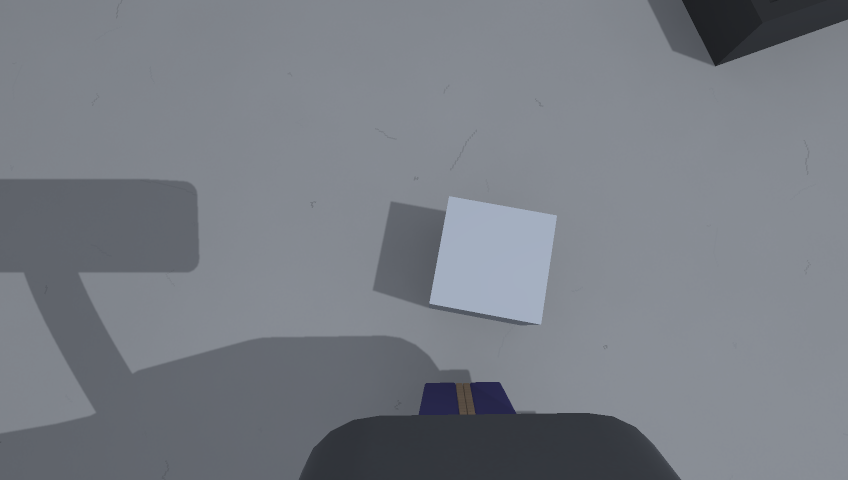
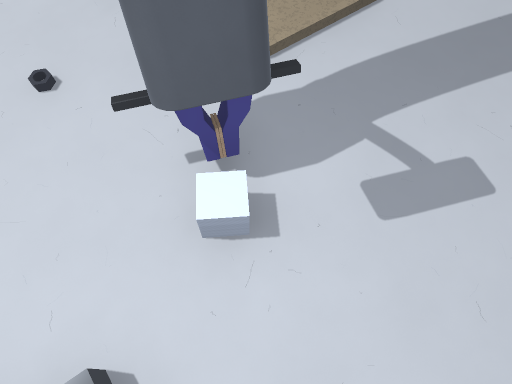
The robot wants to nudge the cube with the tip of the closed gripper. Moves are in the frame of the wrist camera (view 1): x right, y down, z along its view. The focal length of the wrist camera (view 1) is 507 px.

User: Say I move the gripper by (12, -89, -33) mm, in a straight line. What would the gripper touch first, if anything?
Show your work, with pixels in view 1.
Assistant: Path of the gripper's tip: (462, 412) to (523, 93)
Height above the table: 11 mm to 59 mm
After 22 mm, a finger hits the cube at (512, 319).
Answer: The cube

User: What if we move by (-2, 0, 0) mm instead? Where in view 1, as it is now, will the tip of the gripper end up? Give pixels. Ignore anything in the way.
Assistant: (457, 412)

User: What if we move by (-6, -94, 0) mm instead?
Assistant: (443, 107)

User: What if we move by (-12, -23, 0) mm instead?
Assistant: (422, 336)
